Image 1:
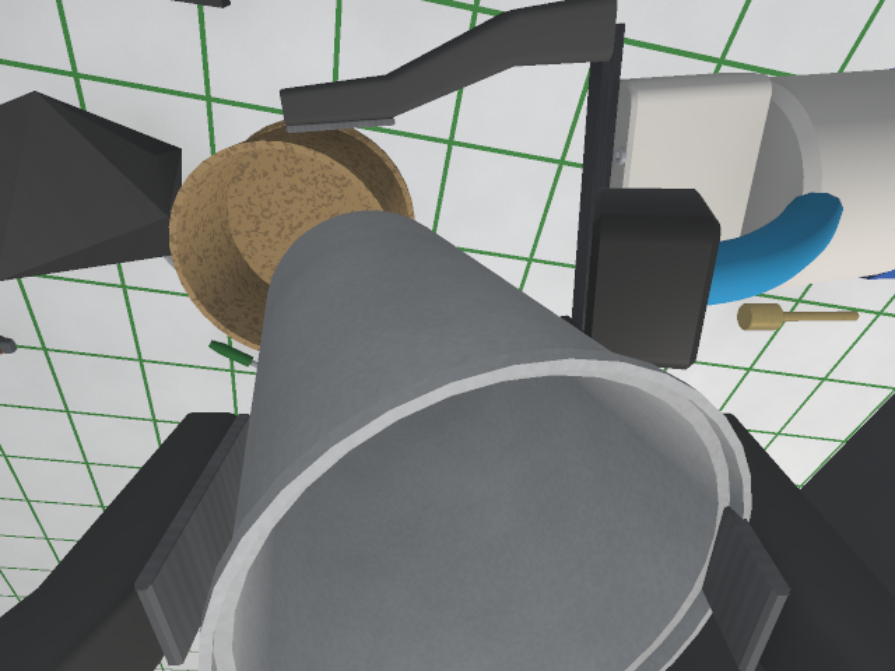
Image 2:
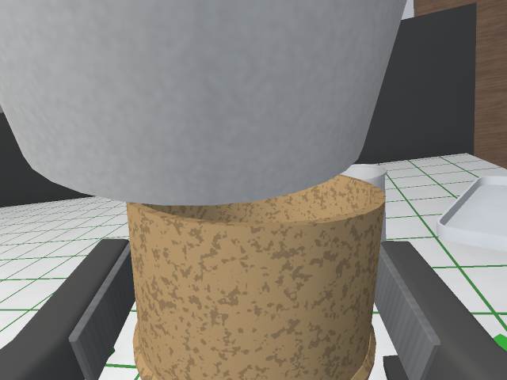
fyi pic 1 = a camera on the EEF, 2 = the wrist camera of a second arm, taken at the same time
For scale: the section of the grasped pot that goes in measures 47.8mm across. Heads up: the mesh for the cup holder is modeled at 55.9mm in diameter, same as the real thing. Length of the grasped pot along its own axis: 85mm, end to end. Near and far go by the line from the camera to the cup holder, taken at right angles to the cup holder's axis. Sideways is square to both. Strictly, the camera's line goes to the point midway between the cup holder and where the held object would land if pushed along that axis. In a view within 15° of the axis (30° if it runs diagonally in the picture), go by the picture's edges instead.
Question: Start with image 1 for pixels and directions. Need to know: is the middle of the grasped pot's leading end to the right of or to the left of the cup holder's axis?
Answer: right
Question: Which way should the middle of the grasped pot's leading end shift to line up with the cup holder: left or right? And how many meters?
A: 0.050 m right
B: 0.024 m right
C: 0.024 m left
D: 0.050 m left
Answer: C
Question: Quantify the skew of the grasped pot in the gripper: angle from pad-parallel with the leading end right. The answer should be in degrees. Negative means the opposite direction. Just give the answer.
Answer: -18
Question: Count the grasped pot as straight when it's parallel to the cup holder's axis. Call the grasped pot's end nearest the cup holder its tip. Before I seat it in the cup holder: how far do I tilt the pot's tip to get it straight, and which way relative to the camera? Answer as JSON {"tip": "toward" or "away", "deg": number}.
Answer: {"tip": "toward", "deg": 13}
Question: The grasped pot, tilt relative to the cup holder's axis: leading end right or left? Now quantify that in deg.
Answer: left, 13°
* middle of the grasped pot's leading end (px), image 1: [371, 310]
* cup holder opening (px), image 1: [285, 260]
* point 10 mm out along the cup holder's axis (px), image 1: [273, 274]
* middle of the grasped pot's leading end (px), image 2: [205, 120]
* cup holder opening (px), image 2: [255, 184]
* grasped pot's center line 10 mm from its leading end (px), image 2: [203, 50]
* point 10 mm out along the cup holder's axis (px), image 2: [255, 144]
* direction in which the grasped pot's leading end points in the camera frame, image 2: [-0.04, 0.85, 0.52]
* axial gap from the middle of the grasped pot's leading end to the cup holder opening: 0.016 m
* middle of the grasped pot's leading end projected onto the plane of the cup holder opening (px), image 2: [208, 214]
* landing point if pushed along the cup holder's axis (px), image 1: [379, 285]
